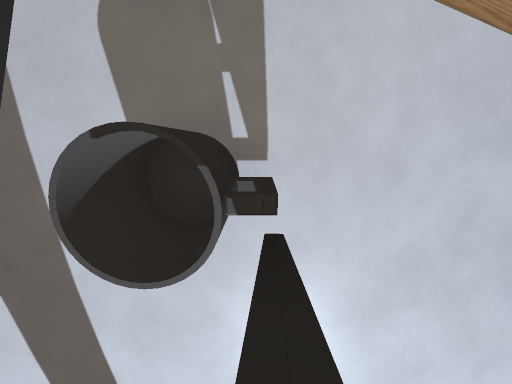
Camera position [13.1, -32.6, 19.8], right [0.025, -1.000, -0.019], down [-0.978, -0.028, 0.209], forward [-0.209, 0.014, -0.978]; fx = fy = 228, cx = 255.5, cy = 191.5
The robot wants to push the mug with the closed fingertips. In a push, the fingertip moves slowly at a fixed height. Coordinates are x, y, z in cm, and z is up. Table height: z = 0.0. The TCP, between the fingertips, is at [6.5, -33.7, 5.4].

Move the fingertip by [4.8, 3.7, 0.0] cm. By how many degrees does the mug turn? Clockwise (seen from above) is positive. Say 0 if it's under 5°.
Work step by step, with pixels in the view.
The push goes from [273, 242] to [217, 169].
In the view, it goes mostly up.
The center of mass is at [184, 189]. Projected to the push's height, it's at [177, 193].
The push's line passes right of the center of mass.
Pushing up, right of the center of mass, turns it counterclockwise.
Answer: -26

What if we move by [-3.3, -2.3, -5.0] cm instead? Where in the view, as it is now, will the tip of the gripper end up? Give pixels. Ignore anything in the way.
[294, 253]

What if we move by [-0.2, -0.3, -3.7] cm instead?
[273, 226]
